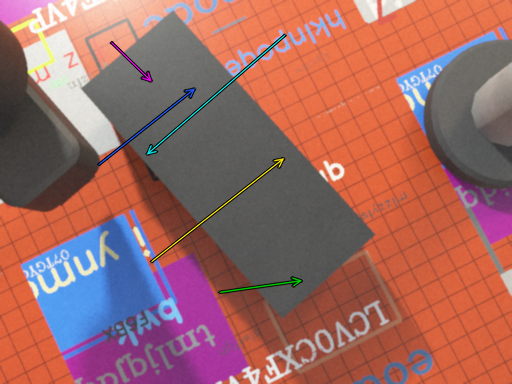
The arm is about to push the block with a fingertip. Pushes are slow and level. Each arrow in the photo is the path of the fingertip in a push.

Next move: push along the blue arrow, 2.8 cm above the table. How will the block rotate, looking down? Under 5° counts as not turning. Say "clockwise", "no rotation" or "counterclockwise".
clockwise
